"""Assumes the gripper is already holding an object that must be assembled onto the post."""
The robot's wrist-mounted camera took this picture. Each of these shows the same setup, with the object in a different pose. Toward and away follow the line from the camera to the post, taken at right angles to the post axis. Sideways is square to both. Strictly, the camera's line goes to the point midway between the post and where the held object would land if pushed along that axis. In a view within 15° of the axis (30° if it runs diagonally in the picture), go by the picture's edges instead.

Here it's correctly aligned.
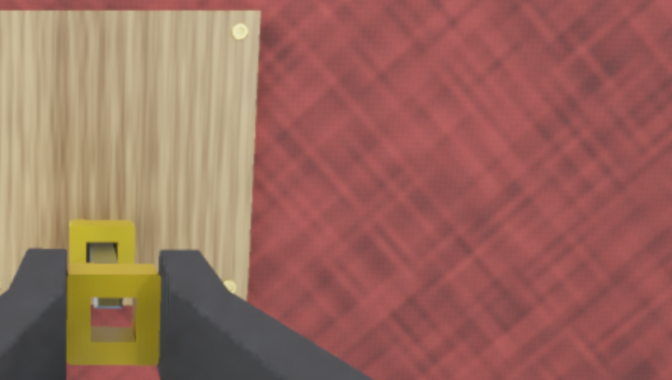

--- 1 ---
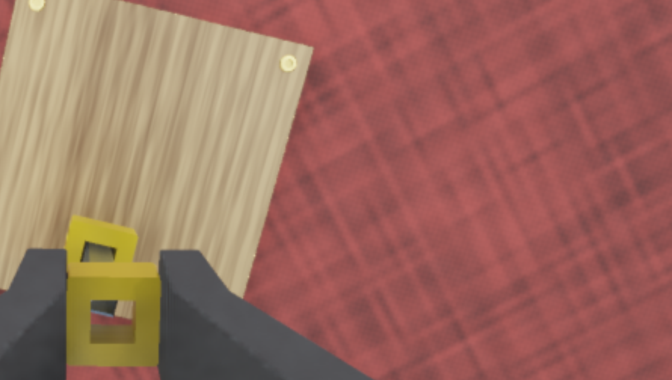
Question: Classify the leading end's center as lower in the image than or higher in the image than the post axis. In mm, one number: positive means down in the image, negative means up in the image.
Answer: 1

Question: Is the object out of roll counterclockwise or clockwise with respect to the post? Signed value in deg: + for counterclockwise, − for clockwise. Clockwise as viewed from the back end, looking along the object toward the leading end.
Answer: 13

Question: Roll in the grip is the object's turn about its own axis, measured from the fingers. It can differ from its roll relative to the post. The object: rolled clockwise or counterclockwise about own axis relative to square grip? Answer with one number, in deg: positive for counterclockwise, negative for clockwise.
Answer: 0

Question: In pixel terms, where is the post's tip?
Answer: [103, 300]

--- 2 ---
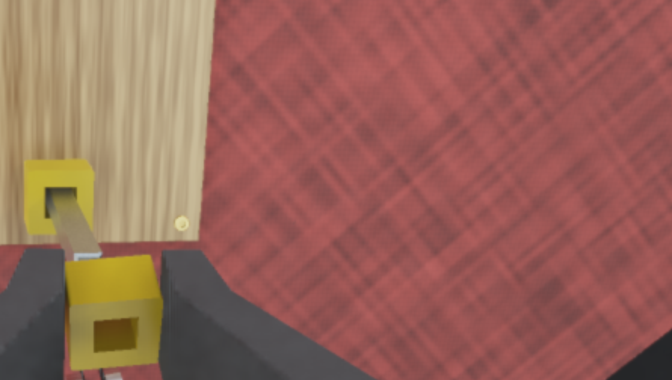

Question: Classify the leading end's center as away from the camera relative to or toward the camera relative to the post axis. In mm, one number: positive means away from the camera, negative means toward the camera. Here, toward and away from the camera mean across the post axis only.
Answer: 1

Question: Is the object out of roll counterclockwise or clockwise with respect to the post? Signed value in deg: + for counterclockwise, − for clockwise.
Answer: 4

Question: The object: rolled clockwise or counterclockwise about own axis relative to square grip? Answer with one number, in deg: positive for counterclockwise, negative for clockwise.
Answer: 1

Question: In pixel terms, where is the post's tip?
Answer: [88, 267]

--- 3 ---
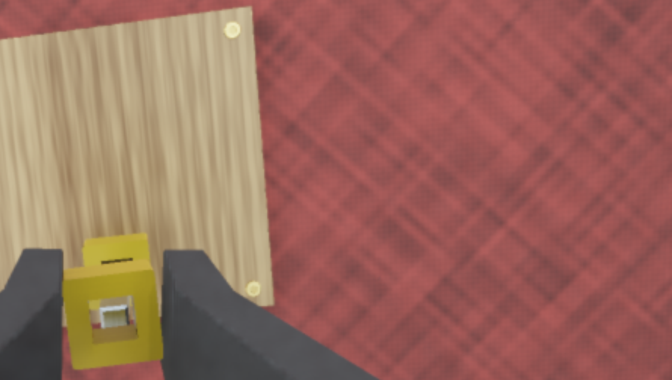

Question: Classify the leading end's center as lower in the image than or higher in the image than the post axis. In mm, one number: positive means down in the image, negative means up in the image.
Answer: -5

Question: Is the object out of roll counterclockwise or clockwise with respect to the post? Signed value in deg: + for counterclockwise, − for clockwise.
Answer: 1

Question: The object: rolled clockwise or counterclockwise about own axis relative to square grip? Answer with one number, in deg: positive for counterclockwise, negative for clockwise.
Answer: 8

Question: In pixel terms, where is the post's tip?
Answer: [115, 320]
